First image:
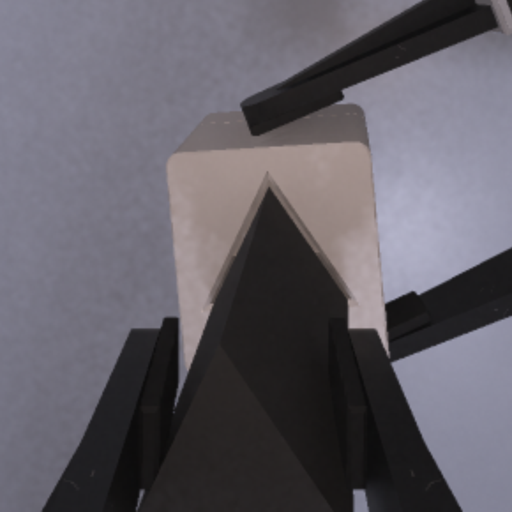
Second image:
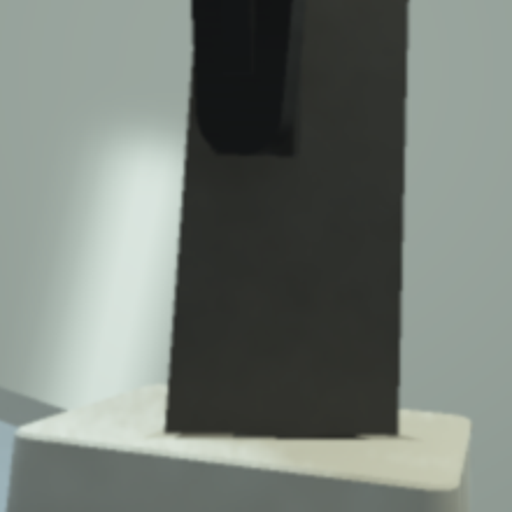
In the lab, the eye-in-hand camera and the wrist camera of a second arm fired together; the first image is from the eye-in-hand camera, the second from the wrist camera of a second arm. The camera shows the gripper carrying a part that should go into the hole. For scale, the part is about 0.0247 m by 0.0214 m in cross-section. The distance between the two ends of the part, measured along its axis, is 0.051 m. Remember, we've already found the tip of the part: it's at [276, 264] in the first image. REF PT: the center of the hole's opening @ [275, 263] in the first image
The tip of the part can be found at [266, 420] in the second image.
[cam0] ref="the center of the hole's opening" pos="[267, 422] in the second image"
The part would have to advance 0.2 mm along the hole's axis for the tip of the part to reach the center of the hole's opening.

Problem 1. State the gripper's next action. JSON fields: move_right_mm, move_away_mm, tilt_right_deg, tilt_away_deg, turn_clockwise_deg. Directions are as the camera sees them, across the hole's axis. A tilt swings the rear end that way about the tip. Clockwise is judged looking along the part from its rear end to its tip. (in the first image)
{"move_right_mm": -0.1, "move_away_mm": -0.1, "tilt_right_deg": 0, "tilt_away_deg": 0, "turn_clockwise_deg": 0}

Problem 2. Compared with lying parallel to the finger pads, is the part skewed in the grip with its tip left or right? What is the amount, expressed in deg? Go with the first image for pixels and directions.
right, 7°
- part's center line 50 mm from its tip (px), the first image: [232, 472]
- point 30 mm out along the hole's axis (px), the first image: [255, 360]
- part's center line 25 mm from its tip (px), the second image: [278, 190]
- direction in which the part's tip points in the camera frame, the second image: [-0.06, 0.98, -0.20]
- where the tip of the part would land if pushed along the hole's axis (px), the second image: [266, 422]
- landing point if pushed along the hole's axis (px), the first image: [276, 263]
